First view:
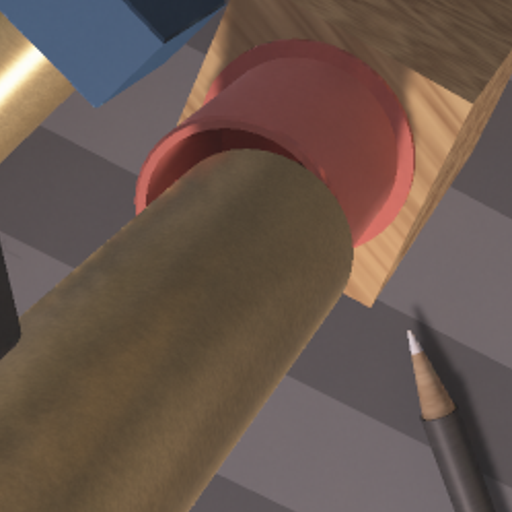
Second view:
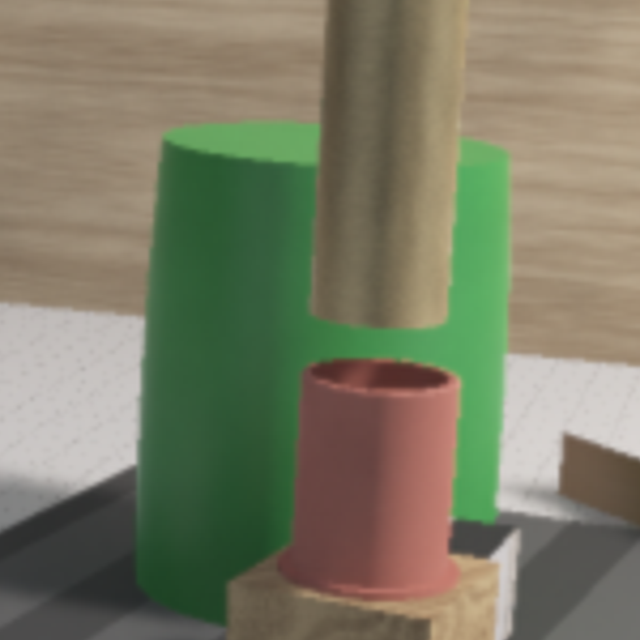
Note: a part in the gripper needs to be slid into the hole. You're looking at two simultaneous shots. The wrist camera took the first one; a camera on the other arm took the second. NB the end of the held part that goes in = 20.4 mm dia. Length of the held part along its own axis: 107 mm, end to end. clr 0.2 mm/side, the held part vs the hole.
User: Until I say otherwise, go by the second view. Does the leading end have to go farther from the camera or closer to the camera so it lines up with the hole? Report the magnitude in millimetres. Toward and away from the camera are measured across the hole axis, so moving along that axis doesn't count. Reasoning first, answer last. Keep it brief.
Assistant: The second view: leading end at (378, 314), hole at (380, 374)
The first view: leading end at (259, 242), hole at (238, 220)
Let g be the gap along the axis, d the offset away from the second view's camera, and s the offset to the right in the second view
s ≈ -0.9 mm
In the second view it looks 8.9 mm out along the axis: 0.98 g + 0.22 d = 8.9
In the first view it looks 3.1 mm across the axis (right is positive): 0.79 d + 0.61 s = 3.1
Solving: g = 8.0 mm, d = 4.6 mm
=> closer, 4.6 mm
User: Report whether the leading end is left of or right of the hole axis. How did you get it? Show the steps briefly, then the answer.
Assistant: Leading end at (378, 314), hole at (380, 374)
Gap along the axis ≈ 8.0 mm
Pushed straight in, it lands at (374, 367)
Its miss has a component of 6.2 px left
Scale that way ≈ 6.75 px/mm
Offset = 6.2 / 6.75 = 0.9 mm
=> left
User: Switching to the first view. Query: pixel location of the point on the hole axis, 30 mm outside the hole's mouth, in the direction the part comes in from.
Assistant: (146, 314)
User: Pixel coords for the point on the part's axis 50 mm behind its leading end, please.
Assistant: (86, 434)
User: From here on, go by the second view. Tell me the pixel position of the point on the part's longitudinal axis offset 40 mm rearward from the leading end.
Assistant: (394, 42)
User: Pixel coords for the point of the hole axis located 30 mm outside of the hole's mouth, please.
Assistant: (393, 171)
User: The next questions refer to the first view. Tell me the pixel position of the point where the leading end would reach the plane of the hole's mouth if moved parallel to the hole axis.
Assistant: (279, 219)
